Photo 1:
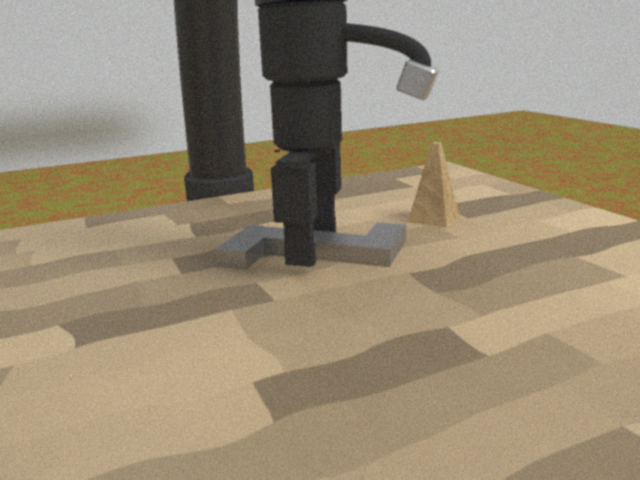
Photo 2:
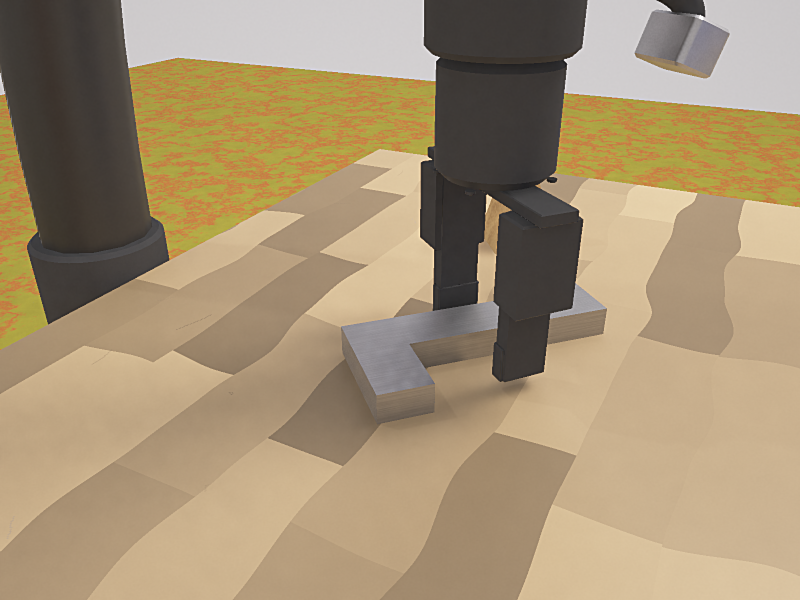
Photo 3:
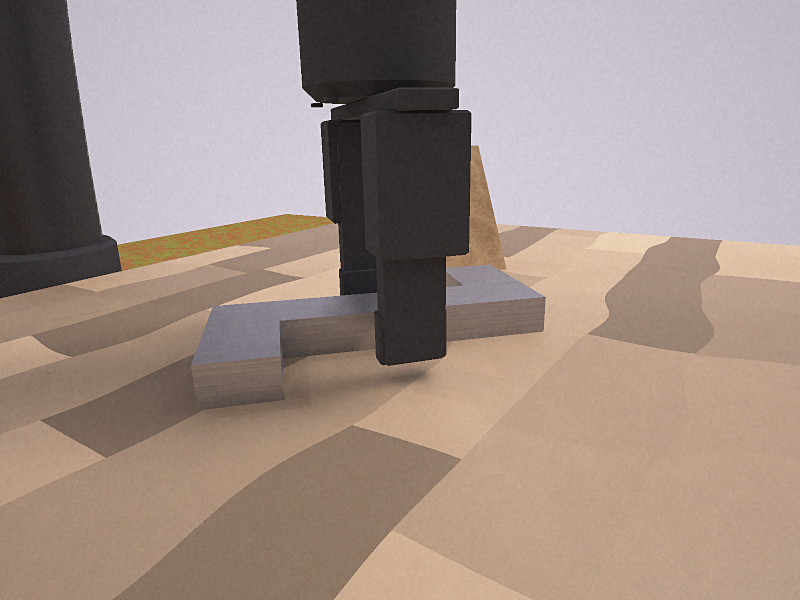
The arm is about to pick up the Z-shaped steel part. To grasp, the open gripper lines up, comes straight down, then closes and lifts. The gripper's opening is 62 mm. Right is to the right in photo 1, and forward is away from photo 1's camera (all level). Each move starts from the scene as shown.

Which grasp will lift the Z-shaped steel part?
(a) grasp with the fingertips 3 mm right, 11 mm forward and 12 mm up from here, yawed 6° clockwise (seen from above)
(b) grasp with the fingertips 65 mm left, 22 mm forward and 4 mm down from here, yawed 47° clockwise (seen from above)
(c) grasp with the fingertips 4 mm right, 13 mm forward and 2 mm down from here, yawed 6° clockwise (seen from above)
(c)
